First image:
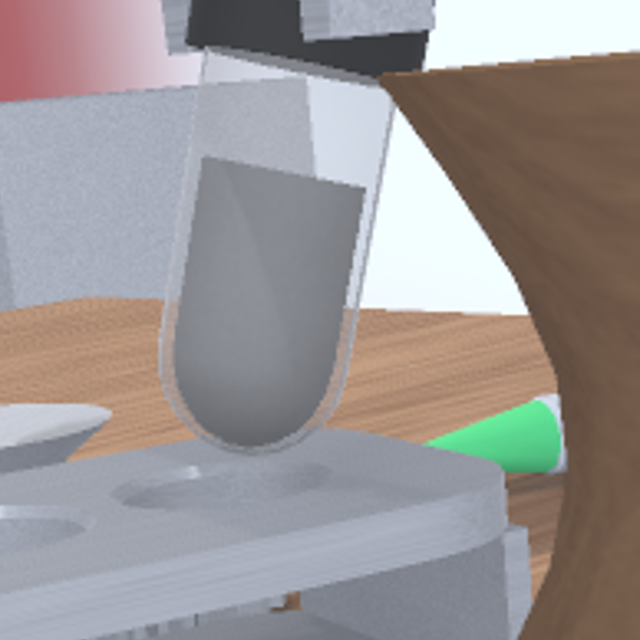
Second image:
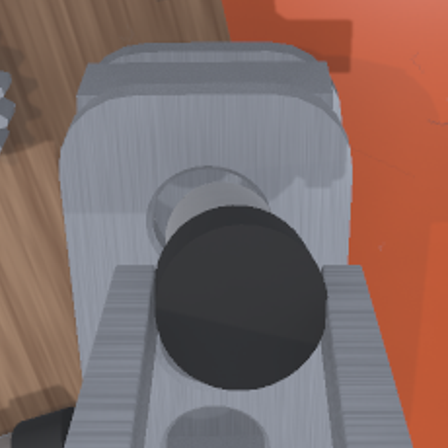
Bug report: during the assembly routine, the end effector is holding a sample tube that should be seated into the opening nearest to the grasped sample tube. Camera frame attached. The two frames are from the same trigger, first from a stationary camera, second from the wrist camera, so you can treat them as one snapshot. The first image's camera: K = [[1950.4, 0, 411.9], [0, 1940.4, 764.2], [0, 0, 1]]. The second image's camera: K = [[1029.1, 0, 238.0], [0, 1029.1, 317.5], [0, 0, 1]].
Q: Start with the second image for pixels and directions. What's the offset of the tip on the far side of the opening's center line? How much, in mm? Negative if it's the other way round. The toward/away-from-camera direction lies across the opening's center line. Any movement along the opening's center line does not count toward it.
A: -1
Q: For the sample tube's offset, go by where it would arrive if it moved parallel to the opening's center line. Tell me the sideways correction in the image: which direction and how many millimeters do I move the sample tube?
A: Left, 2 mm
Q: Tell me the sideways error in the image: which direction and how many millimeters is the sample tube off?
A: Right, 2 mm
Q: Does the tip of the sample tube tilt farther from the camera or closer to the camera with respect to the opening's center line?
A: farther
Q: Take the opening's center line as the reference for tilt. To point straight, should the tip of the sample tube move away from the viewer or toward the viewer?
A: toward
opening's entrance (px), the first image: (222, 483)
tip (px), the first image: (237, 451)
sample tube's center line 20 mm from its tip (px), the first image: (271, 253)
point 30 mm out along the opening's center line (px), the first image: (187, 182)
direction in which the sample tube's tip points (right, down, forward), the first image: [-0.19, 0.94, 0.27]
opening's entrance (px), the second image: (209, 224)
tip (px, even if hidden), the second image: (218, 226)
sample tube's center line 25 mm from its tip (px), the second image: (228, 261)
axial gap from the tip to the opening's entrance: 3 mm
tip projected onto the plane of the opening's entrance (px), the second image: (218, 217)
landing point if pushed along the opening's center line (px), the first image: (241, 483)
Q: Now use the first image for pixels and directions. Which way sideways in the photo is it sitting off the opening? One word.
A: right
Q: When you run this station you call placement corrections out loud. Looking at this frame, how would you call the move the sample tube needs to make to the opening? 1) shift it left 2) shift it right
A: 1
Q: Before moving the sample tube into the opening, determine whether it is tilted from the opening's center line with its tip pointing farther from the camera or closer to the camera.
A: closer
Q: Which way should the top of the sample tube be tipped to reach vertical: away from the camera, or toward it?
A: toward
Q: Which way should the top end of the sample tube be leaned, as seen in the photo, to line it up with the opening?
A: Left
